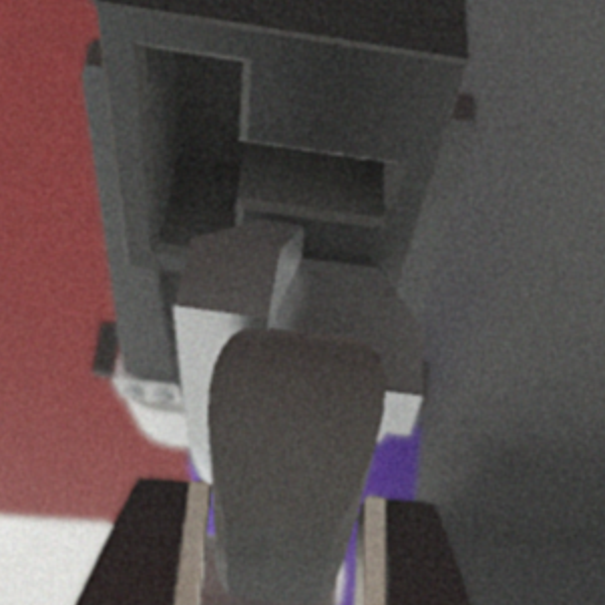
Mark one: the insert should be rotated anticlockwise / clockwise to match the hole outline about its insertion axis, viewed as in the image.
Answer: clockwise

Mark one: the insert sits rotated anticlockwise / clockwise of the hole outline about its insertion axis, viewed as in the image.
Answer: anticlockwise

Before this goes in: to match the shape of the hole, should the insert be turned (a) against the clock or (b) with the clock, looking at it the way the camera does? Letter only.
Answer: b

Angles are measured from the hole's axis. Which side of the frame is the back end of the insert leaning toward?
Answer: Left

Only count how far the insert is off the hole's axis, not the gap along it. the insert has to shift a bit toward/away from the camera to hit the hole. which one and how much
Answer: toward, 15.2 mm

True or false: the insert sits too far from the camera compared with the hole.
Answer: True

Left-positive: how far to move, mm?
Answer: 7.5 mm

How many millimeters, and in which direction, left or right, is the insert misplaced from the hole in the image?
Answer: 7.5 mm, right

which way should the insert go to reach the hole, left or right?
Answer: left

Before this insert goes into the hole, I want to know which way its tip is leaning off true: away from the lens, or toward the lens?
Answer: Away from the lens
